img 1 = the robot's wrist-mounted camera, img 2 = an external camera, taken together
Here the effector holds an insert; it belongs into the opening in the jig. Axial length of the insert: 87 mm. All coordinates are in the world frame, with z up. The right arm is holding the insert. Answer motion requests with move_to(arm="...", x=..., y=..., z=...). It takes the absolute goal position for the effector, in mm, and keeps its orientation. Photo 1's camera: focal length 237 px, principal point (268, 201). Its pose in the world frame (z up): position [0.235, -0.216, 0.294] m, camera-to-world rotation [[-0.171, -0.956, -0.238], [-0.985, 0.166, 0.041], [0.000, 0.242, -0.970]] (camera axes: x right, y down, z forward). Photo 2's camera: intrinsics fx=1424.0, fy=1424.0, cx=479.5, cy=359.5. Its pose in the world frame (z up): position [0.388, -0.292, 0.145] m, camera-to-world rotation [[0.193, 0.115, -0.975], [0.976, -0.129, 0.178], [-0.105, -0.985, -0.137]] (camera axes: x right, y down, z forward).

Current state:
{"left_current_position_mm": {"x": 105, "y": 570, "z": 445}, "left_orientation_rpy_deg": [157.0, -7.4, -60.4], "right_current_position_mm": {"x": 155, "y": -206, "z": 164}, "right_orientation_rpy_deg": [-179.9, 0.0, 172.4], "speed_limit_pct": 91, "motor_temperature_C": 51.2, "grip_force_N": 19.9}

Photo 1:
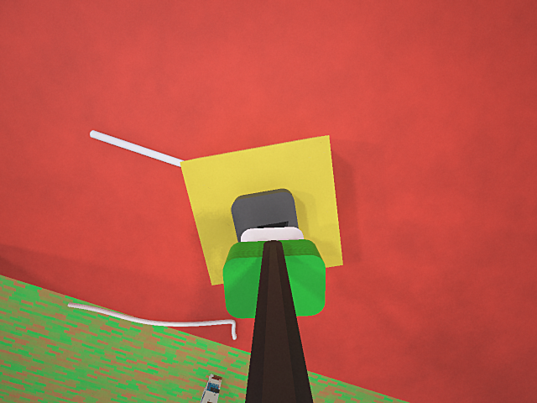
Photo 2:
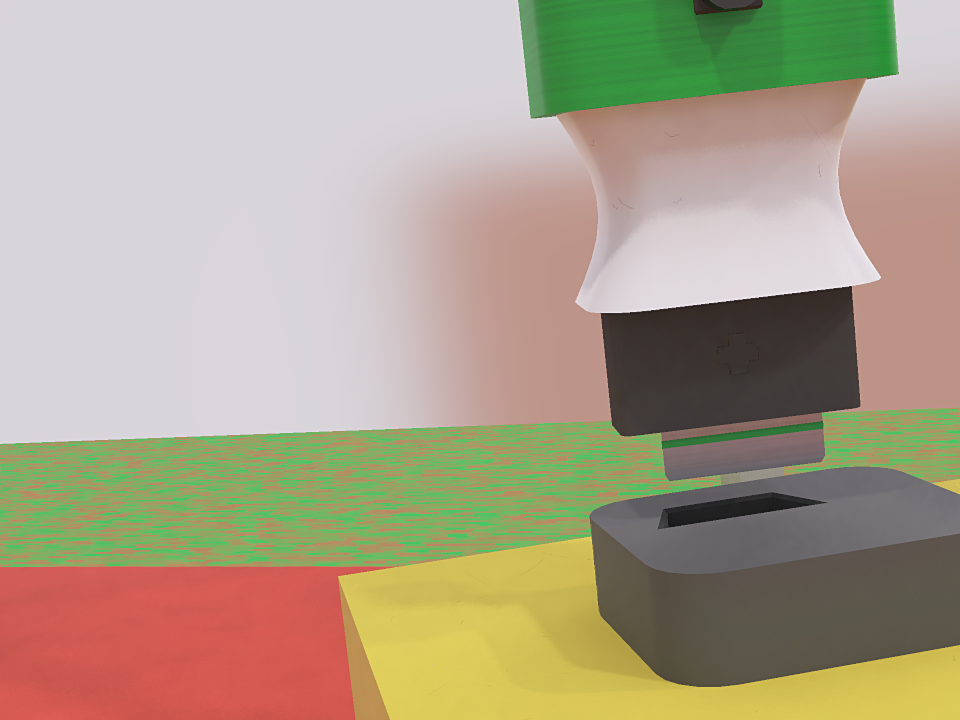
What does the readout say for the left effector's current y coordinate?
570
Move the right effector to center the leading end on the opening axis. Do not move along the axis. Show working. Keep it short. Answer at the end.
Now at {"x": 155, "y": -206, "z": 164}
Move by {"x": 0, "y": -2, "z": 0}
x: 155 + 0 = 155
y: -206 - 2 = -208
z: 164 + 0 = 164
So: move_to(arm="right", x=155, y=-208, z=164)
